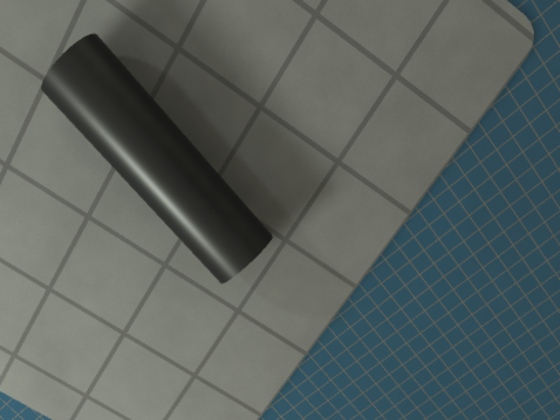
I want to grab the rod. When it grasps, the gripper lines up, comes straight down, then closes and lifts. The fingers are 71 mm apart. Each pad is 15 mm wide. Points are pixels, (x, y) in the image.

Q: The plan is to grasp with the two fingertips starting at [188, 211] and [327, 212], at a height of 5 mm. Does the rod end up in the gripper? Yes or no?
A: No
